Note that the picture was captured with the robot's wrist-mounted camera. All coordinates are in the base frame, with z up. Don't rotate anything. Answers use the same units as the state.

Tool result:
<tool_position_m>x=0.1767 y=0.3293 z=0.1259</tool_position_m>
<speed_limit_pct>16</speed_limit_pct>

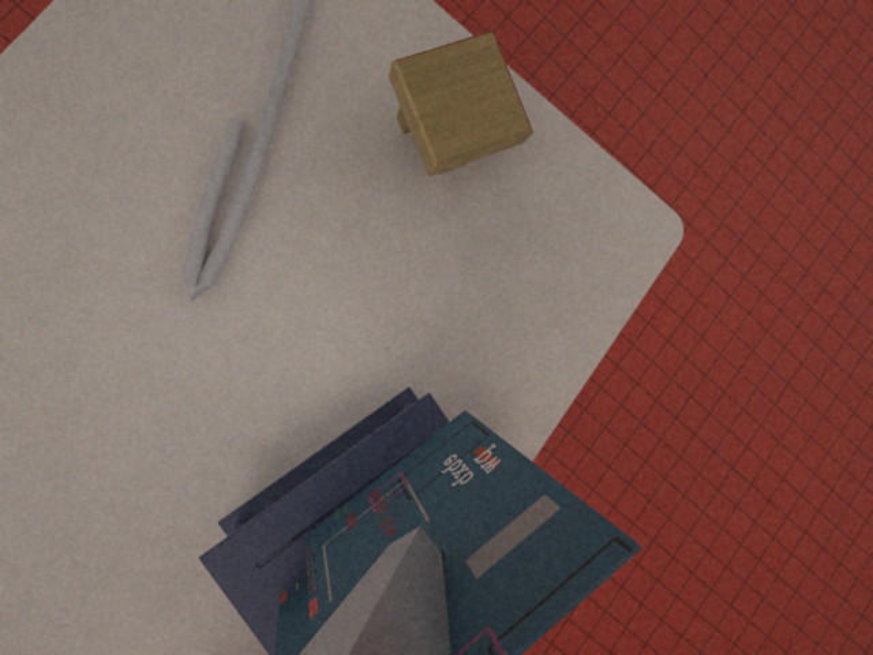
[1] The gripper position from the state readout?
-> x=0.1767 y=0.3293 z=0.1259
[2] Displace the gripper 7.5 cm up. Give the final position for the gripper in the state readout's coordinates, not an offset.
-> x=0.1767 y=0.3293 z=0.2009
